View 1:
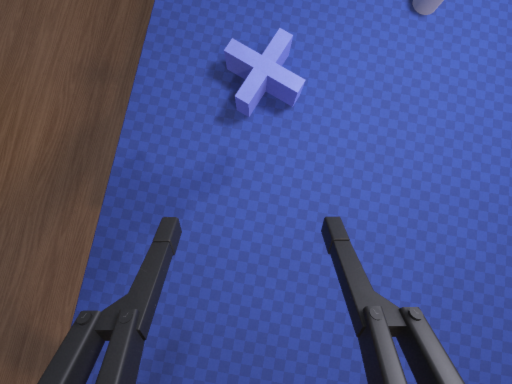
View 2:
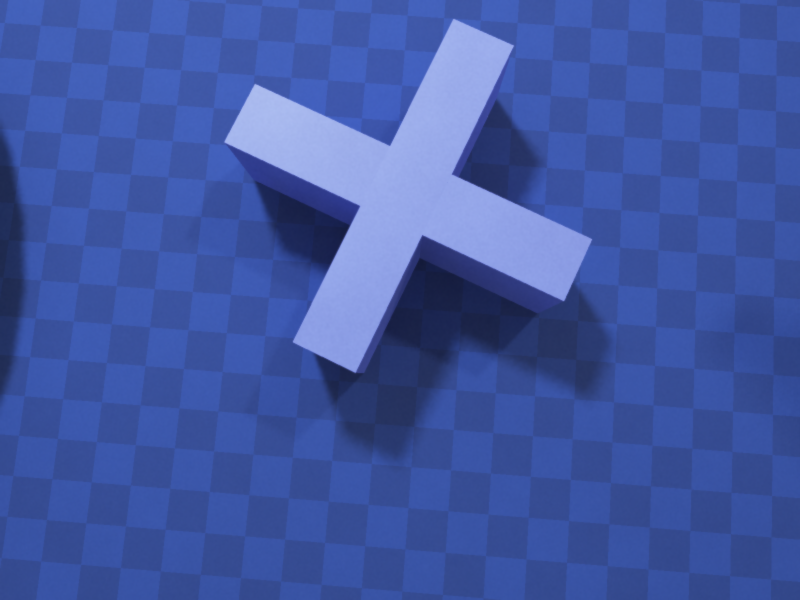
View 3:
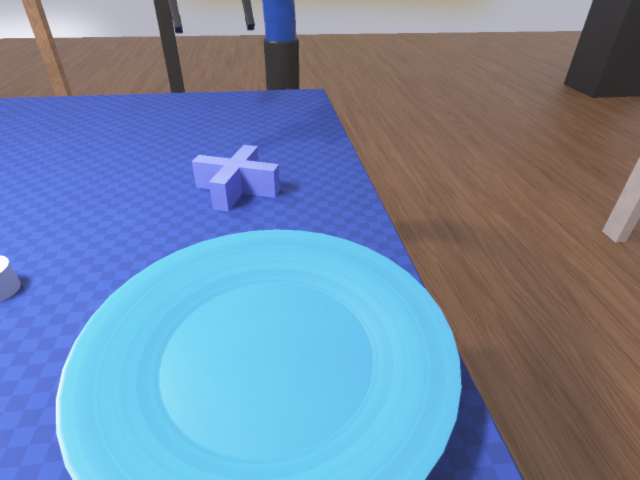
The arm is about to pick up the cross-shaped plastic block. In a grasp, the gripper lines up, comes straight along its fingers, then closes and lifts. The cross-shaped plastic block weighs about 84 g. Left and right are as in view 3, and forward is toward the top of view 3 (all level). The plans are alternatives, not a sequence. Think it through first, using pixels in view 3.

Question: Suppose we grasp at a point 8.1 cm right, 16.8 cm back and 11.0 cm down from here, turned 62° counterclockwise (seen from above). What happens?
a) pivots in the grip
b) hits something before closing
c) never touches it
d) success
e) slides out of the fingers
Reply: Open fingertips: [263, 187] and [281, 154]
Their height above the table: 2.5 cm
Way in: clear.
The fingers overlap it by 1.5 cm from their tips.
Width at the pads: 1.6 cm
Once gripped, the pads press on it head-on.
Weight: about 84 g
Center of mass: [236, 176]
The pads can hold that.
Answer: d

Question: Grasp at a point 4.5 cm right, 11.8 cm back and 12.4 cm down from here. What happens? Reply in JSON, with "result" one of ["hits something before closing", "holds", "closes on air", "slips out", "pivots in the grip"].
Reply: Open fingertips: [213, 165] and [279, 157]
Their height above the table: 1.1 cm
Way in: clear.
The fingers overlap it by 0.5 cm from their tips.
They meet a corner or a slope.
That's too steep for friction to hold.
Answer: {"result": "slips out"}

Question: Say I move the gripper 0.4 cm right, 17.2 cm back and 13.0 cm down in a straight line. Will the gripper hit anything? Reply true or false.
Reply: Path of the gripper's tip: [215, 28] to [203, 187]
Height above the table: 13.5 cm to 0.6 cm
After 16.8 cm, a finger hits the cross-shaped plastic block at [243, 145].
Answer: true
